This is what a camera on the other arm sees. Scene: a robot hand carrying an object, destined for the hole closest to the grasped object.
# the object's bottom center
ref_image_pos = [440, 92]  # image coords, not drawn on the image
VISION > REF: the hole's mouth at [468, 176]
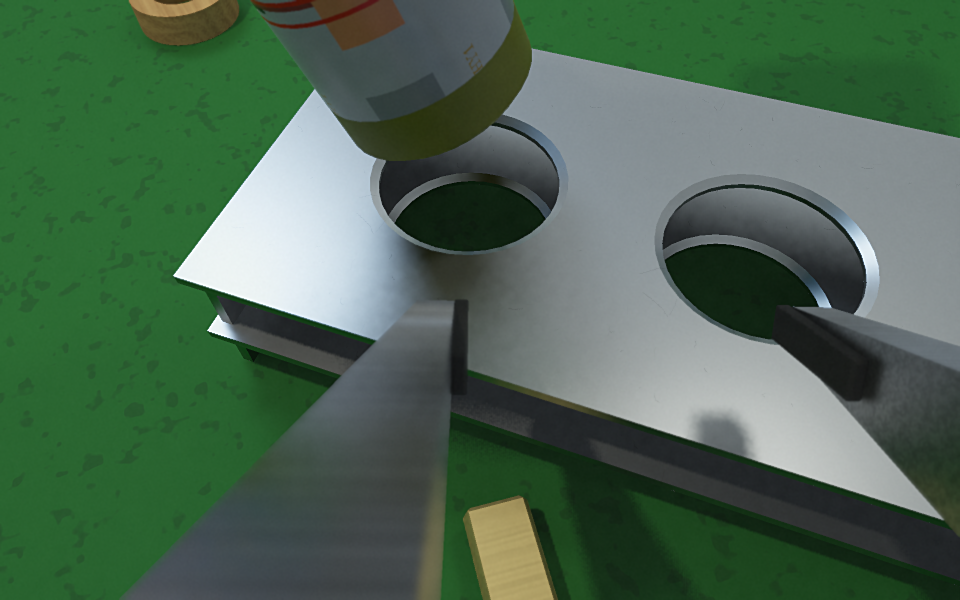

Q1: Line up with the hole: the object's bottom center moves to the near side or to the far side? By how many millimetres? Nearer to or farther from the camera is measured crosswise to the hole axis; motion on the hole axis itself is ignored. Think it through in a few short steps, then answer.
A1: Bottom at [440, 92], hole at [468, 176]
Gap along the axis ≈ 23.7 mm
Pushed straight in, it lands at [446, 172]
Its miss has a component of 5.2 px to the far side
Scale that way ≈ 3.01 px/mm
Offset = 5.2 / 3.01 = 1.7 mm
Final answer: 1.7 mm to the near side

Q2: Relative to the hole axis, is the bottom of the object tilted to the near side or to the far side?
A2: near side

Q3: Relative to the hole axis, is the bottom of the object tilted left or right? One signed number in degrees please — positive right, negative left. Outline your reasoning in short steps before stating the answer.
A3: Bottom at [440, 92]
20 mm back along its center line: [396, 13]
If it were straight, that would be at [435, 6]
The difference has a component of 39.1 px left
At about 5.28 px/mm, that's 39.1 / 5.28 = 7.4 mm
Its tail end leans asin(7.4 / 20) = 22° that way, so its bottom points right
Final answer: 22
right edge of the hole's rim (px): [559, 172]
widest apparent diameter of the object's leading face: 181 px
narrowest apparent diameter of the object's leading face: 103 px
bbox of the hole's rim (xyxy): [378, 116, 559, 247]
